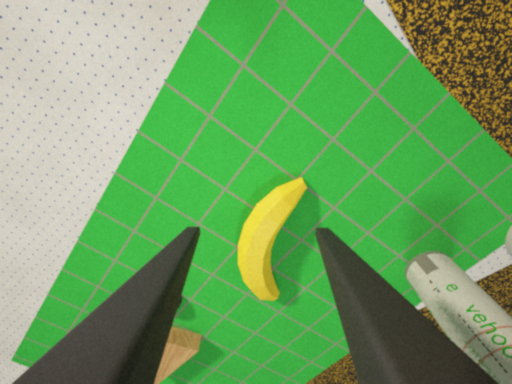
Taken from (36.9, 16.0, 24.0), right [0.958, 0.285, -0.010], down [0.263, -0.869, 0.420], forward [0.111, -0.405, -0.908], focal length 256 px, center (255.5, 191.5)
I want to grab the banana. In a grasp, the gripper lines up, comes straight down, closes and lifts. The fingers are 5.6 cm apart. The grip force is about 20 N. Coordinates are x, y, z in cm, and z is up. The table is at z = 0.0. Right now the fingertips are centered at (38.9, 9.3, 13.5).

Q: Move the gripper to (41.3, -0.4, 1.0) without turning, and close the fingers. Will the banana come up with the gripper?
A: Yes.
